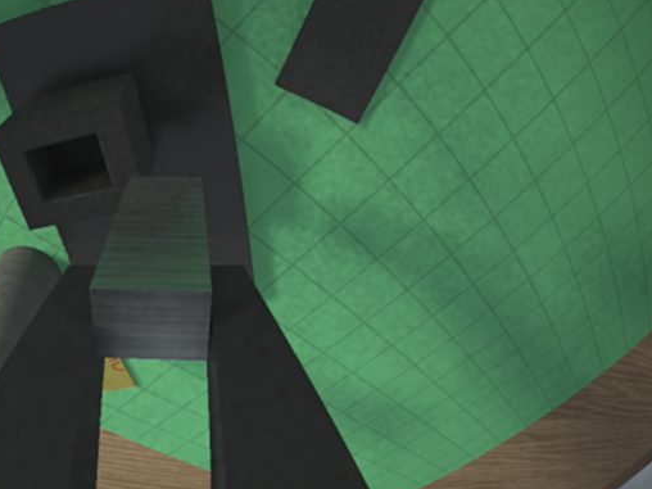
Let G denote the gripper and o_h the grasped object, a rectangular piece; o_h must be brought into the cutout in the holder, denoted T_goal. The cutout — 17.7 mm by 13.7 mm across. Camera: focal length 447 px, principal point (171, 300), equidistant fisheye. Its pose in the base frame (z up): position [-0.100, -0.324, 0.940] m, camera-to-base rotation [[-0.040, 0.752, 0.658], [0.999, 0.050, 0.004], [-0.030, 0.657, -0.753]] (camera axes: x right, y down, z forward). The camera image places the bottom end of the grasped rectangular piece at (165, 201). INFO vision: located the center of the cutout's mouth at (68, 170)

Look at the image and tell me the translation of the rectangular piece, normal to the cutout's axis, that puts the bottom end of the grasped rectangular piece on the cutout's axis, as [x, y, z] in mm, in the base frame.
[-4.6, -22.7, 0.0]

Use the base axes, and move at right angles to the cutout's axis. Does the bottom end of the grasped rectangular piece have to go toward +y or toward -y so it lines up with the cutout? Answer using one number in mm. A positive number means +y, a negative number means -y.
-22.7

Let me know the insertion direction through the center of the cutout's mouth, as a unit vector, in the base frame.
[0.00, 0.00, -1.00]

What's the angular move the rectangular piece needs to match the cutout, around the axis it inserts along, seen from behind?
12 degrees counterclockwise

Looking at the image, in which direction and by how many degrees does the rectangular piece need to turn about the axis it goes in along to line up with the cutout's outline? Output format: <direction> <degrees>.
counterclockwise 12

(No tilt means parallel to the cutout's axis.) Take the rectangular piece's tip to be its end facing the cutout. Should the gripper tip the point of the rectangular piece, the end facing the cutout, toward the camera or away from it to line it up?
Toward the camera

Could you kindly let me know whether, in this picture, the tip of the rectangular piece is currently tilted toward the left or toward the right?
The tip is tilted toward the right.

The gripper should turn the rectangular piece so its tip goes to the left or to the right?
So the tip goes to the left.

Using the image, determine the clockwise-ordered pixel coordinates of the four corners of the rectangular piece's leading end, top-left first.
(129, 176), (201, 177), (199, 225), (131, 224)

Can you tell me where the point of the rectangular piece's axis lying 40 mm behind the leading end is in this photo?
(153, 301)

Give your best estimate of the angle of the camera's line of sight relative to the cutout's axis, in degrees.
28°

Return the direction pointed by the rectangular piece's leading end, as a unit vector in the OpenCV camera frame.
[0.03, -0.56, 0.83]

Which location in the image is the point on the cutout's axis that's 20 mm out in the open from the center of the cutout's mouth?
(45, 213)

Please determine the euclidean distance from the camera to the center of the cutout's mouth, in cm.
10.5 cm

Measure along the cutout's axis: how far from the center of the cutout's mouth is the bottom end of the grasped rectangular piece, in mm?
5.0 mm

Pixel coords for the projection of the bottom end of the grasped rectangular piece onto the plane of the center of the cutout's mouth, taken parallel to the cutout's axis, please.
(166, 190)

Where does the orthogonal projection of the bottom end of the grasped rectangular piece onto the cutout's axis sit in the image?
(63, 179)
